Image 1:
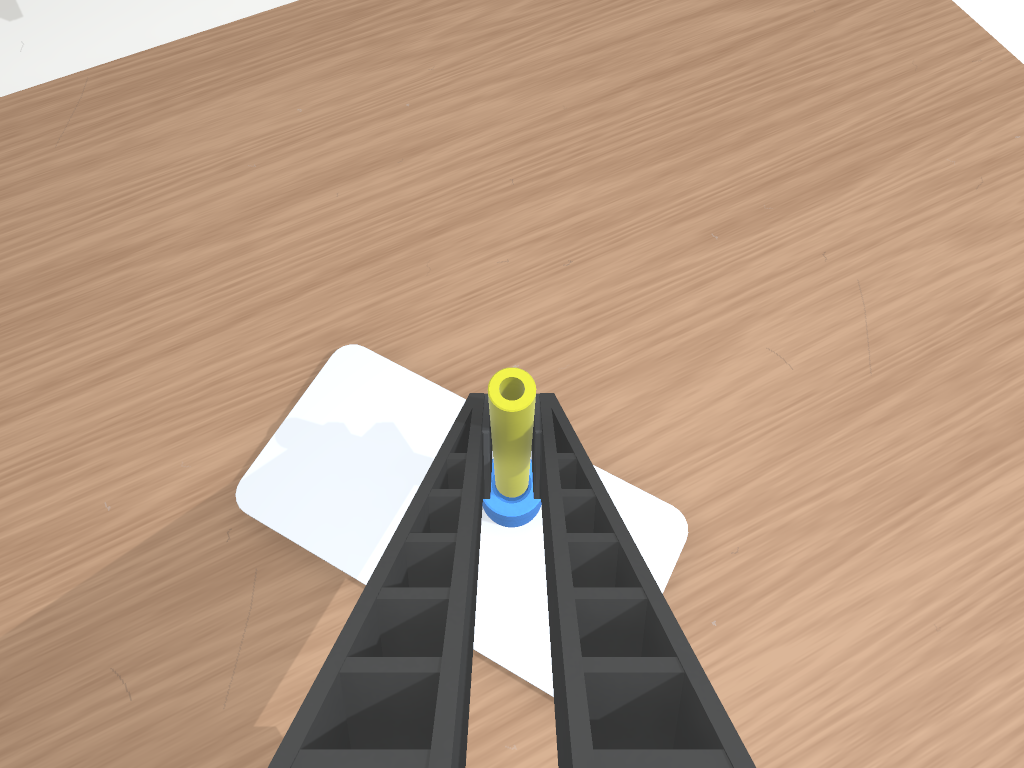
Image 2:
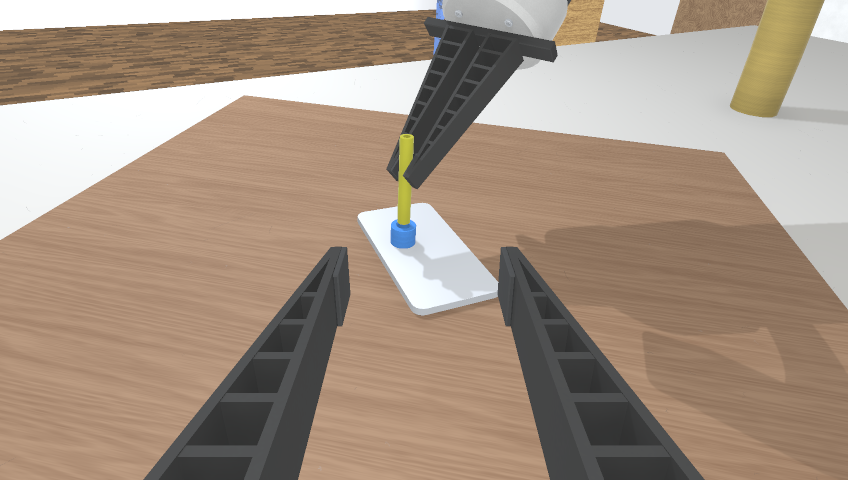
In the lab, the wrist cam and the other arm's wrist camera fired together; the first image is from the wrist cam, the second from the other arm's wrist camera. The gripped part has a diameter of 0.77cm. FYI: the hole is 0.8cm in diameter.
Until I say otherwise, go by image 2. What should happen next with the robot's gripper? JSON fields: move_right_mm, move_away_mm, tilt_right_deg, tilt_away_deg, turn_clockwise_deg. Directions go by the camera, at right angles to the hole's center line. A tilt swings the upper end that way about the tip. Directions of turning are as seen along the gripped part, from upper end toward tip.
{"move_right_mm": 0.1, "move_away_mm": 0.0, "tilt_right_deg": 0, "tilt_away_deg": 0, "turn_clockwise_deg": 0}
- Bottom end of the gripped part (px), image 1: x=511, y=481
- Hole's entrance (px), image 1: x=511, y=483
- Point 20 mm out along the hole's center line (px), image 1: x=511, y=457
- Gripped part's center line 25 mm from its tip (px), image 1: x=511, y=446
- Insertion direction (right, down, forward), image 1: [0.00, 0.40, 0.91]
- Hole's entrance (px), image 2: x=403, y=224
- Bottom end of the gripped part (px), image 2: x=403, y=221
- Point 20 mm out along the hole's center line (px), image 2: x=404, y=195
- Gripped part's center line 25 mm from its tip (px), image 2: x=405, y=184
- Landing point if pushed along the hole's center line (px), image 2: x=403, y=224
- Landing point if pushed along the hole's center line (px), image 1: x=511, y=483
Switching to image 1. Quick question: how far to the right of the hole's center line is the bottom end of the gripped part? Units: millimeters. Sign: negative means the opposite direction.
0.1
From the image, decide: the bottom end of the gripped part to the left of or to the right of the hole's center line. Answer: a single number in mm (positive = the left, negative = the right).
-0.1
